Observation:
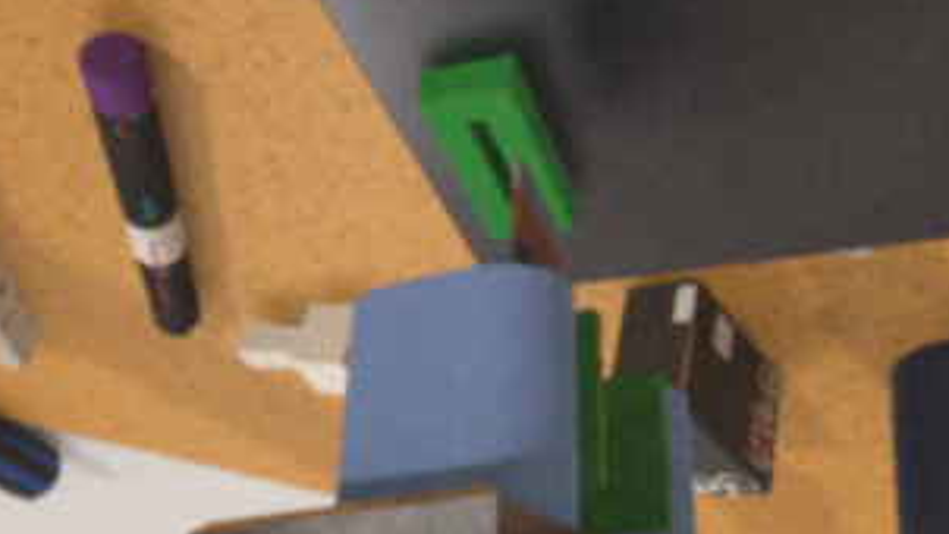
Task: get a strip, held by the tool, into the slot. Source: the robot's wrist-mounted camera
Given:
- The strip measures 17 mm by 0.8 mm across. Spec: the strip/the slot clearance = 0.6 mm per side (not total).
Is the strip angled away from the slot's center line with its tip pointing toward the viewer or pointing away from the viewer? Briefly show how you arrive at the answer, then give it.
If it were straight, the strip would be seen about 53° from end-on
It's seen about 60° from end-on
Its tail end leans 60 - 53 = 7° away from the viewer, so its tip points toward the viewer
=> toward

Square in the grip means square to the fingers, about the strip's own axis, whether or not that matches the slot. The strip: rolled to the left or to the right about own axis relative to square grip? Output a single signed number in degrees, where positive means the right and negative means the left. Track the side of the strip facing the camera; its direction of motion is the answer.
+10

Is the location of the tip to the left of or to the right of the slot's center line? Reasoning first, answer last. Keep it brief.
Tip at (537, 192), slot at (501, 171)
Gap along the axis ≈ 4.1 mm
Pushed straight in, it lands at (538, 165)
Its miss has a component of 37.0 px to the right
Scale that way ≈ 8.37 px/mm
Offset = 37.0 / 8.37 = 4.4 mm
=> right

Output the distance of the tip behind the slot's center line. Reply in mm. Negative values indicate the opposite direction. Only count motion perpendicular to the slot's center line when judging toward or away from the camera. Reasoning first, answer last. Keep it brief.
Tip at (537, 192), slot at (501, 171)
Gap along the axis ≈ 4.1 mm
Pushed straight in, it lands at (538, 165)
Its miss has a component of 8.3 px toward the viewer
Scale that way ≈ 5.21 px/mm
Offset = 8.3 / 5.21 = 1.6 mm
=> -1.6

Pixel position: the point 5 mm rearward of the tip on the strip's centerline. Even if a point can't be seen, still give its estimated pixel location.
(537, 230)

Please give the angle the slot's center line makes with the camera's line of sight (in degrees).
52

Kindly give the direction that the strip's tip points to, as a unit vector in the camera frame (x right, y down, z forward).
[0.00, -0.87, 0.49]

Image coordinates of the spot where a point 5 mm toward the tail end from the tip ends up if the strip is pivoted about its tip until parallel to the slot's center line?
(535, 227)
